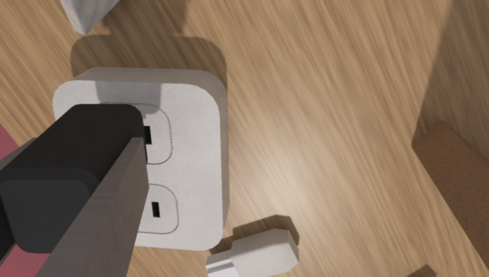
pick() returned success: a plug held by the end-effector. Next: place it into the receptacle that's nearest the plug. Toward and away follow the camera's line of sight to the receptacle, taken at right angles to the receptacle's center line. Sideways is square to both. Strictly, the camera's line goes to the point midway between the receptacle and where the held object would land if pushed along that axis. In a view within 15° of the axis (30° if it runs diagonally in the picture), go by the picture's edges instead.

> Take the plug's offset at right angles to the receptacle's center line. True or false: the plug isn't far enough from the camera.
True
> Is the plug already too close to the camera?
Yes
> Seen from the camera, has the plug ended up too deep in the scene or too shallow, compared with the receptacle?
Too shallow
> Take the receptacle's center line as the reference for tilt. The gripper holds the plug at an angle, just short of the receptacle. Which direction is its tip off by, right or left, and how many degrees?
Left, 5 degrees
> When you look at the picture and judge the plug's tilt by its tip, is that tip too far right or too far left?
The tip is too far left.
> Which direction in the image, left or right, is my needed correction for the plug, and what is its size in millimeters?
Right, 5.9 mm
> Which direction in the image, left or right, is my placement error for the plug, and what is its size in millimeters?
Left, 5.9 mm
